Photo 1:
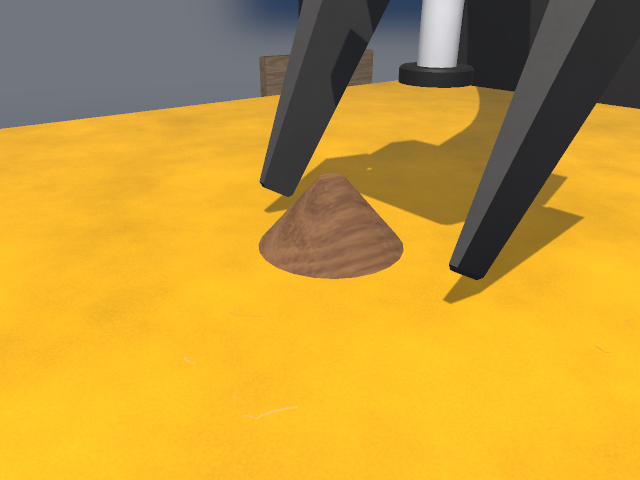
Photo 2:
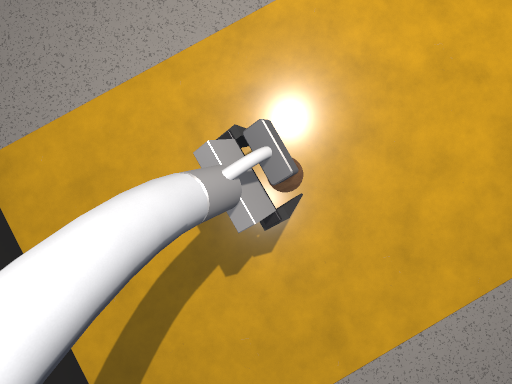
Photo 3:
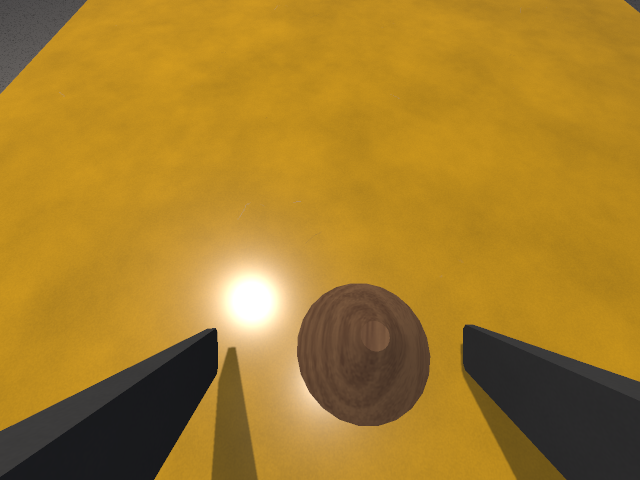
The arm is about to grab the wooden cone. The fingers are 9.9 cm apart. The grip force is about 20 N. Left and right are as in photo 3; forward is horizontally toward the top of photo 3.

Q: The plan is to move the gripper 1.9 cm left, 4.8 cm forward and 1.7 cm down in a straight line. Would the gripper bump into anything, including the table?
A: Yes
